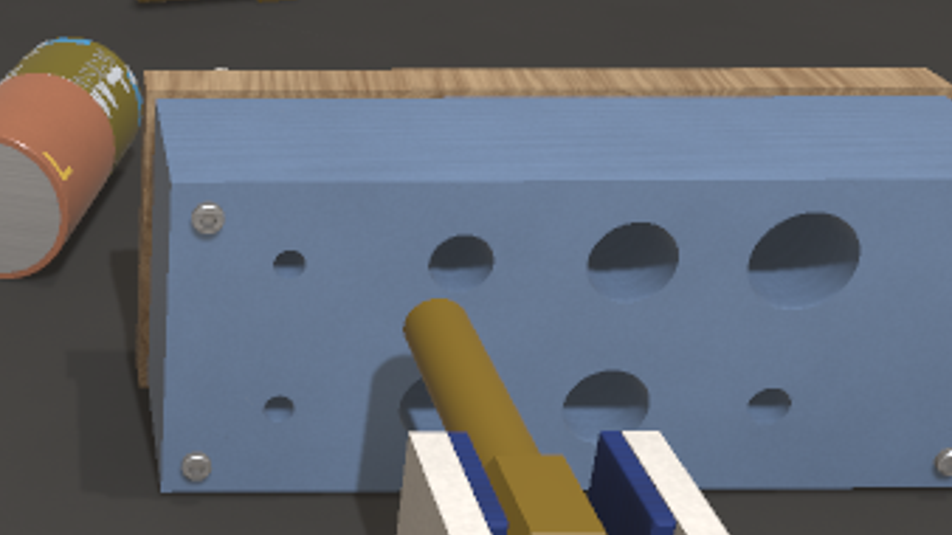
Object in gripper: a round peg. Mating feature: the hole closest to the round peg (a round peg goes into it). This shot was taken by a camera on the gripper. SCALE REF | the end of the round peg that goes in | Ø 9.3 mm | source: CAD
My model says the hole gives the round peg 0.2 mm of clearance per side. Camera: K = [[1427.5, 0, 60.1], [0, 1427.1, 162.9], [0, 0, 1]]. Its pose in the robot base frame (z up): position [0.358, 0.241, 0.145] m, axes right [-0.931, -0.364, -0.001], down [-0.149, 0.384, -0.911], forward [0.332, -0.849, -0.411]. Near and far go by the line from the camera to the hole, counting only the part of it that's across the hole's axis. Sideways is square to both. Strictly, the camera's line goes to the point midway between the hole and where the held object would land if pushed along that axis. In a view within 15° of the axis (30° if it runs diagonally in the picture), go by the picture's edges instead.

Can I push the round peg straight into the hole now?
No. Move the round peg 7.4 mm right. Then slide it straight in.
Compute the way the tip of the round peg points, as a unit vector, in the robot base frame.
[0.37, -0.93, 0.00]
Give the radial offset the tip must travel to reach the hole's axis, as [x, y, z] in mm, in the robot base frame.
[-6.0, -2.4, 3.5]
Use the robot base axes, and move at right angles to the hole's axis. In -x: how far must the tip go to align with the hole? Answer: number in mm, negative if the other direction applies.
6.0
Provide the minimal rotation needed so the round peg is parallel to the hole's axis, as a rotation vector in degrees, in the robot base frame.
[0, 0, 0]
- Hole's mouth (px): [461, 263]
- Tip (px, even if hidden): [434, 324]
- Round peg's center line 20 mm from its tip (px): [472, 403]
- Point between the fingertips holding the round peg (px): [523, 488]
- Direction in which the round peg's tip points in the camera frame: [-0.01, -0.41, 0.91]
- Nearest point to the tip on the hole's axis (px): [483, 303]
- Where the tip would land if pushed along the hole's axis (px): [415, 284]
